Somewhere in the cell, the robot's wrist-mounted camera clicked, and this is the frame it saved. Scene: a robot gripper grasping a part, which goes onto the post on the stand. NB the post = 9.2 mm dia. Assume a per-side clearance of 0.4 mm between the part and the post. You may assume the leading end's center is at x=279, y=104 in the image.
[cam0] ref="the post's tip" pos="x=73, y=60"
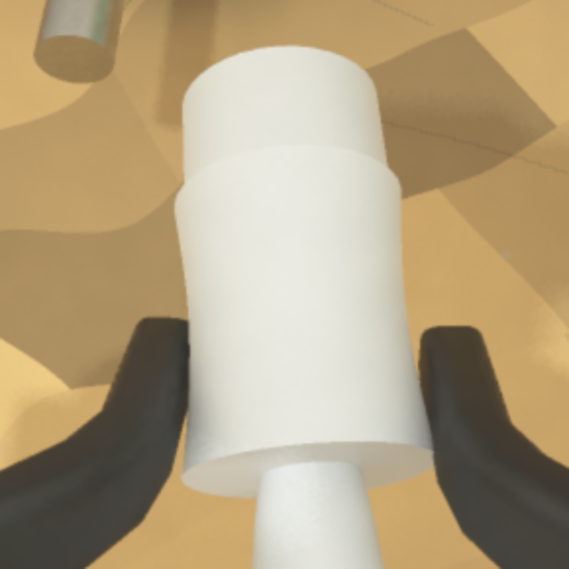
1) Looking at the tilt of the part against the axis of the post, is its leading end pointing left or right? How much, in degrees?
6.0° left
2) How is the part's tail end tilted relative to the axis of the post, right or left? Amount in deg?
6.0° right
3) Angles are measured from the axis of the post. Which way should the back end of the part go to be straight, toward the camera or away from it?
Away from the camera, by 1.9°.
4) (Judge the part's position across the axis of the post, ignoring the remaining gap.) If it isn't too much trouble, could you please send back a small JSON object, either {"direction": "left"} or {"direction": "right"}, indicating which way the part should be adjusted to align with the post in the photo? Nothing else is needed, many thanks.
{"direction": "left"}
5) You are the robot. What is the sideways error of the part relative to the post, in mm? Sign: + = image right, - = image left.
+22.7 mm
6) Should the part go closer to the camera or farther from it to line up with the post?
Farther
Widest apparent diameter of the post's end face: 81 px
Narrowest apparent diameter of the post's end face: 47 px
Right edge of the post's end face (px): x=114, y=64
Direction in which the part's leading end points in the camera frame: [-0.06, -0.88, 0.47]
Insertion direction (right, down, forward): [0.05, -0.89, 0.46]
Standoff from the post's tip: 6.0 mm
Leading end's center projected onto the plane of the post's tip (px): x=281, y=58
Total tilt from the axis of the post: 6.3°
